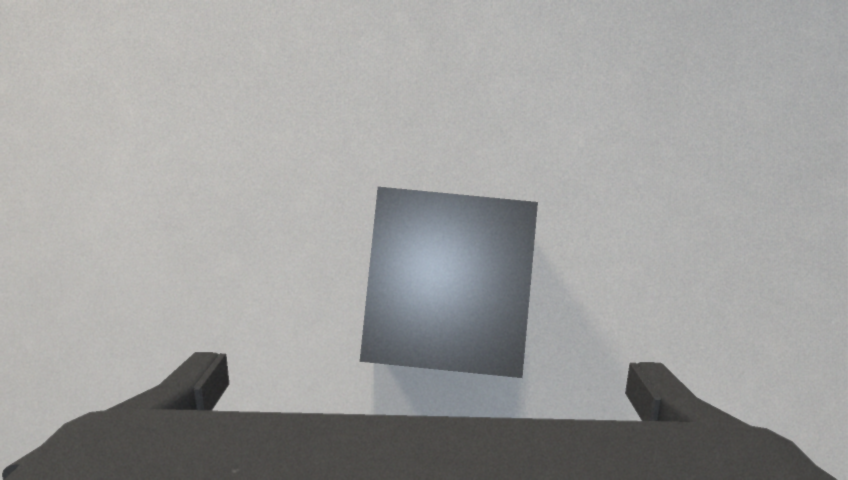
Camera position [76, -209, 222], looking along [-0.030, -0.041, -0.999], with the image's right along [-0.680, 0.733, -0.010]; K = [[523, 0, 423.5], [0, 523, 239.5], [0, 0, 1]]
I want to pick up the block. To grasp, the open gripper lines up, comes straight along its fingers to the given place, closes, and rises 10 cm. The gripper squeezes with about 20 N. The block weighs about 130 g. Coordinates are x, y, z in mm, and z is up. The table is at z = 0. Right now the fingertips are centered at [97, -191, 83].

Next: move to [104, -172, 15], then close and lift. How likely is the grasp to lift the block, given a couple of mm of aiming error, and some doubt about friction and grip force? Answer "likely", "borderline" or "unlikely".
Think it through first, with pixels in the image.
Open fingertips: [315, 380] and [583, 386]
Their height above the table: 15 mm
Way in: clear.
Between the pads: nothing. They close 5 mm to the side of it.
Answer: unlikely
